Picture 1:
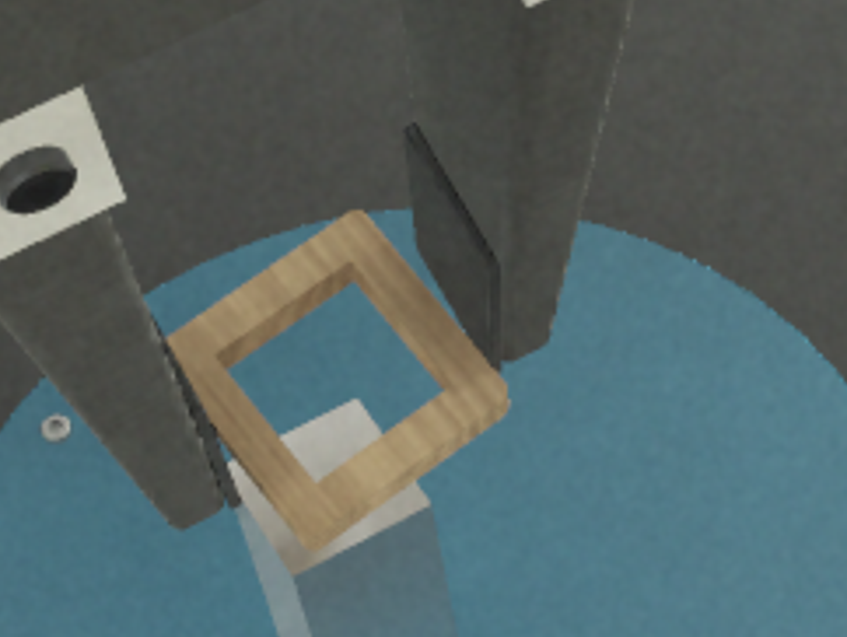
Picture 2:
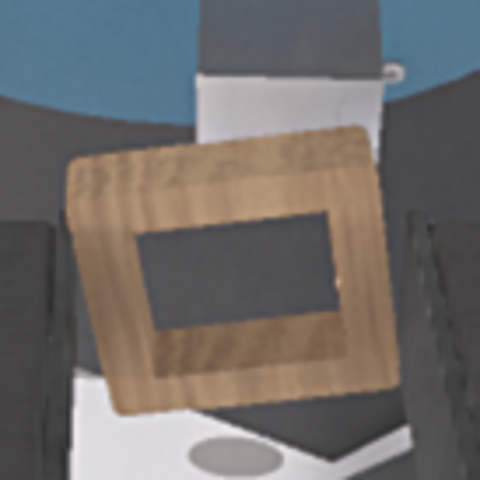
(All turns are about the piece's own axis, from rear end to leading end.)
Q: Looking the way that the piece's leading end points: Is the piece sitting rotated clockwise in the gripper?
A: no
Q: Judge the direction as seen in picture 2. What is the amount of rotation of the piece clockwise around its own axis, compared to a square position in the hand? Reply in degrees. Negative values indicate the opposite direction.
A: -9
